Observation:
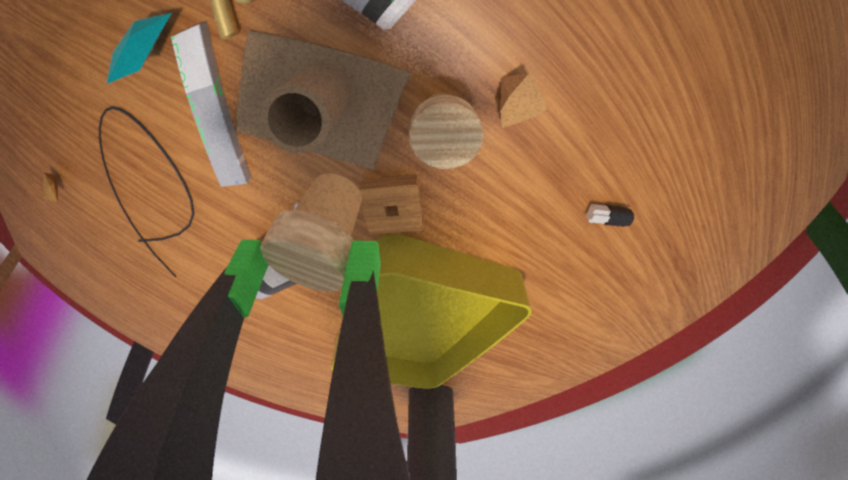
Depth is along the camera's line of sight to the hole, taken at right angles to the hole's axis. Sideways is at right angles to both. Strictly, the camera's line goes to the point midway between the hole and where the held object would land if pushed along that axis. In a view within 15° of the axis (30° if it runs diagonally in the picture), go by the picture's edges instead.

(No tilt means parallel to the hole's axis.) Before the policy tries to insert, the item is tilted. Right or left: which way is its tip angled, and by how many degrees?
Right, 2 degrees
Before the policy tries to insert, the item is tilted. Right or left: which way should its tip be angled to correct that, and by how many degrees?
Left, 2 degrees
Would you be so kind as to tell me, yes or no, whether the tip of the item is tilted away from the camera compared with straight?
No
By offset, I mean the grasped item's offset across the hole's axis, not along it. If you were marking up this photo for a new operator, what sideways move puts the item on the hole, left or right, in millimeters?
Left, 31.1 mm
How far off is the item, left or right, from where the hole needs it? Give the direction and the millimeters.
31.1 mm right
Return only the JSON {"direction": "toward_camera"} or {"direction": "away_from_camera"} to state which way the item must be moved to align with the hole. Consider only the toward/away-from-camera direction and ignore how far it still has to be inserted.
{"direction": "toward_camera"}
